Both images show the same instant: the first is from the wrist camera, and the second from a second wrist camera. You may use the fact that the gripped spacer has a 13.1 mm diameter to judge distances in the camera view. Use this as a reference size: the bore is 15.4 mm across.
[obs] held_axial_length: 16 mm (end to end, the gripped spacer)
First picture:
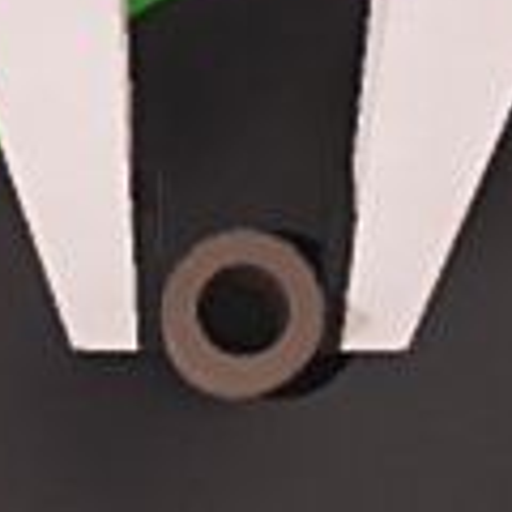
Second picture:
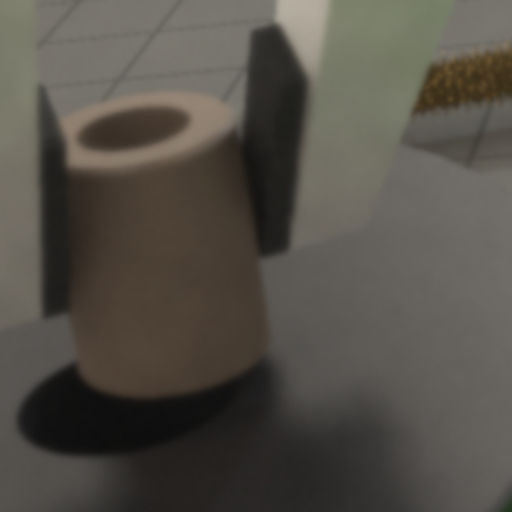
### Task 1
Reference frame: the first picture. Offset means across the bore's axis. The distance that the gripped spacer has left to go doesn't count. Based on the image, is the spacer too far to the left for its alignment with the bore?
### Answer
Yes
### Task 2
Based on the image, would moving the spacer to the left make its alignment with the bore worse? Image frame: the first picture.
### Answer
Yes
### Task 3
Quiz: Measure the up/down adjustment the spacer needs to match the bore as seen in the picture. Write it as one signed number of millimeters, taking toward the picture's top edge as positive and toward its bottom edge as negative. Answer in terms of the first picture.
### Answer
+1.0 mm
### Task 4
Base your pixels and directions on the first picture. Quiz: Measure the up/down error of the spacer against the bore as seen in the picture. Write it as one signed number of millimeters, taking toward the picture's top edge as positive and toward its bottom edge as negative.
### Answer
-1.0 mm
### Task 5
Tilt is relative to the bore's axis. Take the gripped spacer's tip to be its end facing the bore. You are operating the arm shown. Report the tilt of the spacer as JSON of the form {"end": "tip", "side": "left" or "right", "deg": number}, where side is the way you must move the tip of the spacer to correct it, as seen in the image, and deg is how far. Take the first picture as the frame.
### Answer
{"end": "tip", "side": "left", "deg": 2.1}
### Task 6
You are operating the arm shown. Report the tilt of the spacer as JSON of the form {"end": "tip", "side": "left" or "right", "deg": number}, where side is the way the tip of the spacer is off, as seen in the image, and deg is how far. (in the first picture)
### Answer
{"end": "tip", "side": "right", "deg": 2.1}
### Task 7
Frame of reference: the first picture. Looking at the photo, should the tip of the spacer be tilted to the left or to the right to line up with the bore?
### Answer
To the left.
